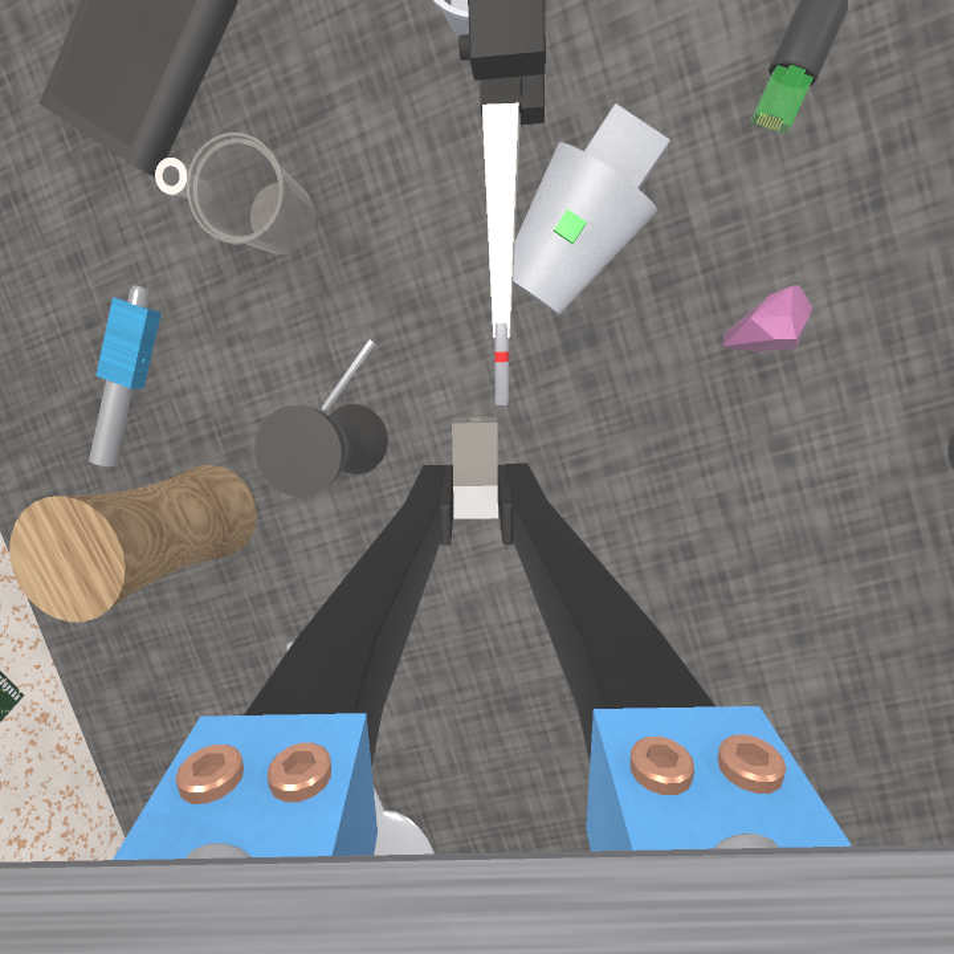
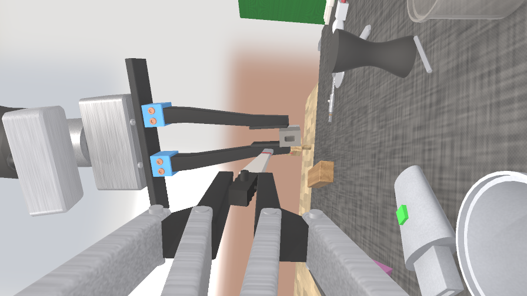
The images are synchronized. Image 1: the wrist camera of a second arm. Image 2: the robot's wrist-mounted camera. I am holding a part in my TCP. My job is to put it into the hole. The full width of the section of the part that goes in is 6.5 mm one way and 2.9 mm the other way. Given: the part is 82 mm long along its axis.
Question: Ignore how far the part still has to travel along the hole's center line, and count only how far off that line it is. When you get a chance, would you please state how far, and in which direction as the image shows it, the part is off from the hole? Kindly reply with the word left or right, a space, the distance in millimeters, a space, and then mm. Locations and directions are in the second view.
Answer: left 14.3 mm
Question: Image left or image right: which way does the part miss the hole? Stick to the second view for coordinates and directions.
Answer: Image left
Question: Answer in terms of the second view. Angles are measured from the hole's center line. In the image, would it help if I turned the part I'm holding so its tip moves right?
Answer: No
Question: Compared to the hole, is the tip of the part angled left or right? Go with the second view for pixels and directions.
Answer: Right.
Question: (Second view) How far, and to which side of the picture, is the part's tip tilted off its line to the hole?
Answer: 7° to the right
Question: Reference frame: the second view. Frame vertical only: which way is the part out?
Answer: Toward the bottom
